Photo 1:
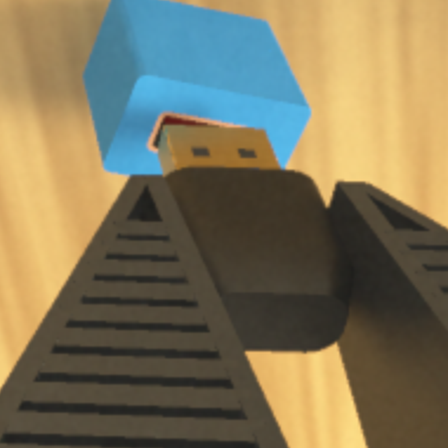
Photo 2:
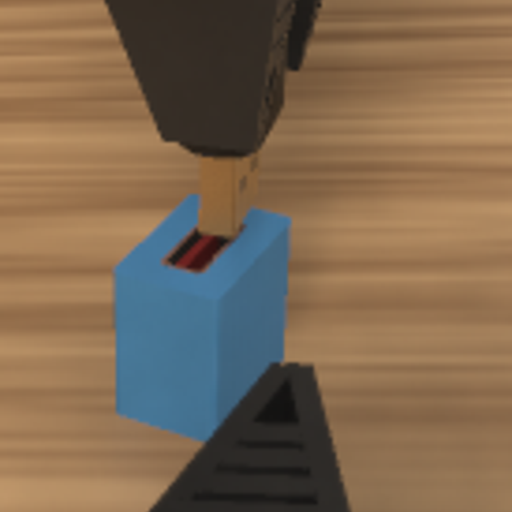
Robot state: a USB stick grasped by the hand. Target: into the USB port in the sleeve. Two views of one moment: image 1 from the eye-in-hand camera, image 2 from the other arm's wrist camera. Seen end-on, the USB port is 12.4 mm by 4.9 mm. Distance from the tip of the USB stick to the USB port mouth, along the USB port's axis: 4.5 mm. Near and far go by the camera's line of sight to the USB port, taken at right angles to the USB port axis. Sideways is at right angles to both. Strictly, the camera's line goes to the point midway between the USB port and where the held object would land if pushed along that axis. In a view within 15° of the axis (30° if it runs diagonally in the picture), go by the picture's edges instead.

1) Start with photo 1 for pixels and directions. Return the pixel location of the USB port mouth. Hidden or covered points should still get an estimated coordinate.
(205, 140)

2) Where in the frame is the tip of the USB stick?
(210, 141)

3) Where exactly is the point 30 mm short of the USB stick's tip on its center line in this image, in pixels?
(269, 310)

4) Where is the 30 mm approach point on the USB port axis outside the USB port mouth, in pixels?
(262, 301)

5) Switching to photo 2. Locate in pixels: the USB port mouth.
(204, 244)

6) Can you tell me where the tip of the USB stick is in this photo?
(228, 212)

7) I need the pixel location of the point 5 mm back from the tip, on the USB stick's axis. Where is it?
(229, 177)

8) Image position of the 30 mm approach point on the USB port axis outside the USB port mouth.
(208, 18)

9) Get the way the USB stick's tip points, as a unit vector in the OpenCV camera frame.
[0.04, 0.81, 0.58]

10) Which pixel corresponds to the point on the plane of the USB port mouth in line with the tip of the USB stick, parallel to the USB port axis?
(228, 244)

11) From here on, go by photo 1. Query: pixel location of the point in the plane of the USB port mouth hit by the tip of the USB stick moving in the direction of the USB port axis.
(203, 120)

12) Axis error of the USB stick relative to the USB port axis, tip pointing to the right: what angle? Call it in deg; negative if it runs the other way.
0

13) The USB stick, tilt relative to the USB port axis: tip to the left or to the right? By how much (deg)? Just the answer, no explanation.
0 deg

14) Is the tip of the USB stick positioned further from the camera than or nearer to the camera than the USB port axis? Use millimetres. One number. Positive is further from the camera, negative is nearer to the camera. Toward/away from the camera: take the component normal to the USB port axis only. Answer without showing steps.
-2.9

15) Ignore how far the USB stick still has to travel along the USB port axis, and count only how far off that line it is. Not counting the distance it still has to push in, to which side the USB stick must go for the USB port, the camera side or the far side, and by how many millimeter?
To the far side, 2.9 mm.

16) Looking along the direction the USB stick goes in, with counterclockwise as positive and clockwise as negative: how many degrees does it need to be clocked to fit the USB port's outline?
-11°

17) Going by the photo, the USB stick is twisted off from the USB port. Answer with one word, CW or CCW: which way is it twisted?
CCW
